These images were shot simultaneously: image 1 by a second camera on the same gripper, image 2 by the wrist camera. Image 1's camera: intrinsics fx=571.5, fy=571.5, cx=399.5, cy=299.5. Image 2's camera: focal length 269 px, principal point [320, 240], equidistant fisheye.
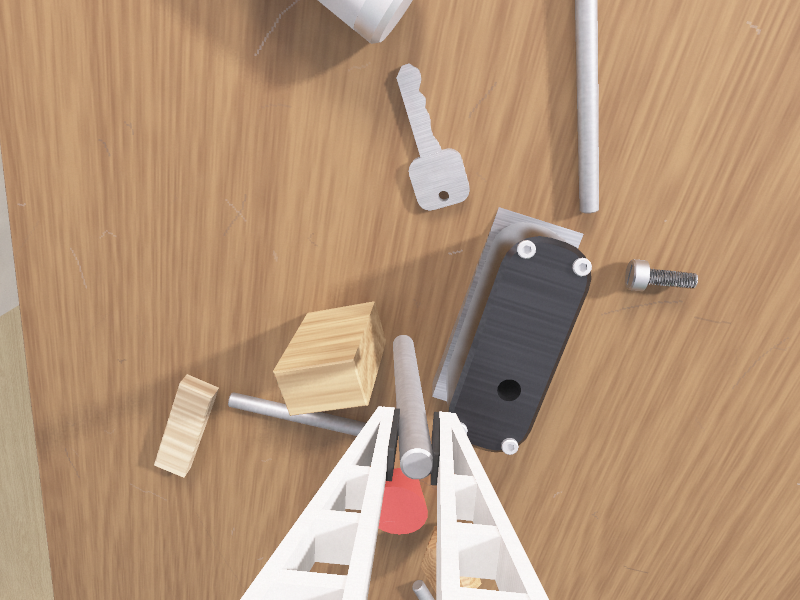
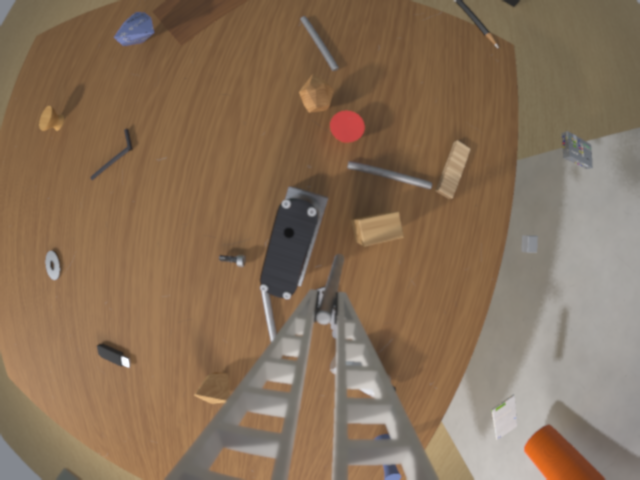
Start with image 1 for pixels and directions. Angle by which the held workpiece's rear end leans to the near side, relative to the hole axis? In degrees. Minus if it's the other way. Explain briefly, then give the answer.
Tip at [403, 344]
50 mm back along its center line: [410, 408]
If it were straight, that would be at [390, 413]
The difference has a component of 3.0 px to the near side
At about 3.89 px/mm, that's 3.0 / 3.89 = 0.8 mm
Its rear end leans asin(0.8 / 50) = 1° that way, so its tip points to the far side
Final answer: 1
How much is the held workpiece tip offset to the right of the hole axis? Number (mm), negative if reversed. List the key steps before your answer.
Tip at [403, 344], hole at [509, 390]
Gap along the axis ≈ 3.2 mm
Pushed straight in, it lands at [403, 341]
Its miss has a component of 100.6 px left
Scale that way ≈ 3.06 px/mm
Offset = 100.6 / 3.06 = 32.9 mm
Final answer: -32.9
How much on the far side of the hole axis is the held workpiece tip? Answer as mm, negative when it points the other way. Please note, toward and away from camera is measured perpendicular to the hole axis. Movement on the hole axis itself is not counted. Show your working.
Image 1: tip at [403, 344], hole at [509, 390]
Image 2: tip at [339, 258], hole at [288, 232]
Let g be the gap along the axis, d the offset away from image 1's camera, and s the offset to the right in image 1
s ≈ -32.9 mm
In image 1 it looks -22.6 mm out along the axis: 0.42 g + 0.89 d + 0.18 s = -22.6
In image 2 it looks -7.4 mm out along the axis: 0.28 g - 0.68 d + 0.67 s = -7.4
Solving: g = 3.2 mm, d = -20.2 mm
Final answer: -20.2
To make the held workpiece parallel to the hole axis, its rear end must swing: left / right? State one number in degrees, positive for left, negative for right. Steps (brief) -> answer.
Tip at [403, 344]
50 mm back along its center line: [410, 408]
If it were straight, that would be at [390, 413]
The difference has a component of 20.2 px right
At about 4.2 px/mm, that's 20.2 / 4.2 = 4.8 mm
Its rear end leans asin(4.8 / 50) = 6° that way, so its tip points left
Final answer: 6
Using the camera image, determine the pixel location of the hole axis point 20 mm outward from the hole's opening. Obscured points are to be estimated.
[517, 417]
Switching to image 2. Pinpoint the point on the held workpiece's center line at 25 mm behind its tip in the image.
[335, 272]
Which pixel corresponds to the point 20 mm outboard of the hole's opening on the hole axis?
[283, 240]
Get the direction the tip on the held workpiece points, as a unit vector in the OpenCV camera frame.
[0.16, -0.27, 0.95]
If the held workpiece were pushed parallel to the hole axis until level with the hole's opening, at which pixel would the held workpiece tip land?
[339, 256]
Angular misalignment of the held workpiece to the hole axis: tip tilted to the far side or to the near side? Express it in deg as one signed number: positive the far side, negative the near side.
-3
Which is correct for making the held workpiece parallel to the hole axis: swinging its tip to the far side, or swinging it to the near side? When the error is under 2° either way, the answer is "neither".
Far side
